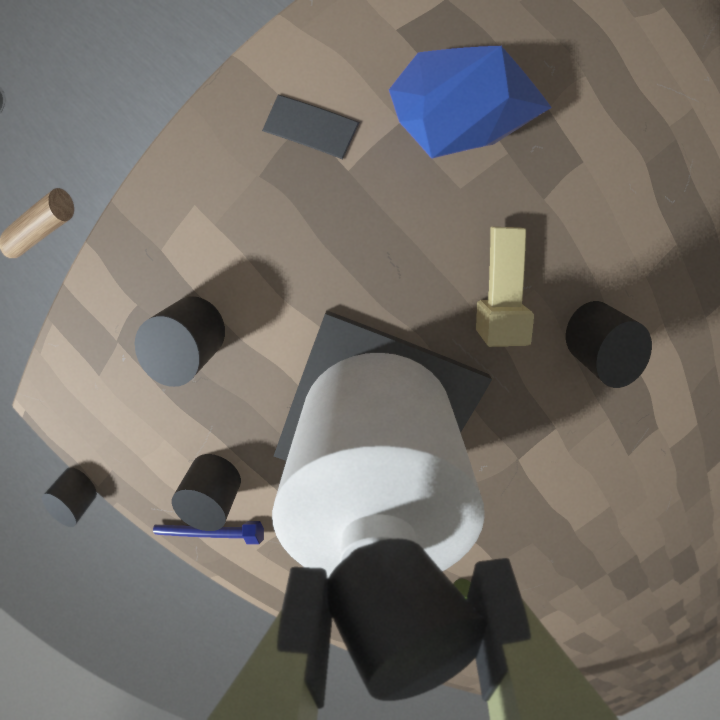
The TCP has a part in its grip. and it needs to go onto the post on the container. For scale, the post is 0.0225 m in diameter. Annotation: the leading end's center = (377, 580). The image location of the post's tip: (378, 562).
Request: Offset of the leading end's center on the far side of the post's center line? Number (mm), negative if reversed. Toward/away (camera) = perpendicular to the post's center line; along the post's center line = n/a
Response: -6.2
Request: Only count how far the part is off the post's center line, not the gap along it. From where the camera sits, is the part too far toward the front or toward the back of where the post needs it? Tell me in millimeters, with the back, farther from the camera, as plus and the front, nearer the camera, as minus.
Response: -6.2 mm
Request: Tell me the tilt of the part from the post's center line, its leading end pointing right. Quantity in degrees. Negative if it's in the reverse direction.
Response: -23.3
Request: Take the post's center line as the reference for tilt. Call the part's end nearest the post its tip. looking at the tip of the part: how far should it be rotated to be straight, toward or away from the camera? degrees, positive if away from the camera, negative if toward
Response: -8.9°
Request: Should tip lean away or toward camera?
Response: toward
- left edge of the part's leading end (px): (323, 595)
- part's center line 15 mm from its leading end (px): (403, 621)
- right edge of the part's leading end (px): (426, 564)
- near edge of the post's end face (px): (378, 539)
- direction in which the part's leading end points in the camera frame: [-0.36, -0.22, 0.90]
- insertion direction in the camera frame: [0.03, -0.40, 0.92]
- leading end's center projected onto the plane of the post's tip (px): (377, 549)
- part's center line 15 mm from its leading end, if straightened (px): (377, 630)
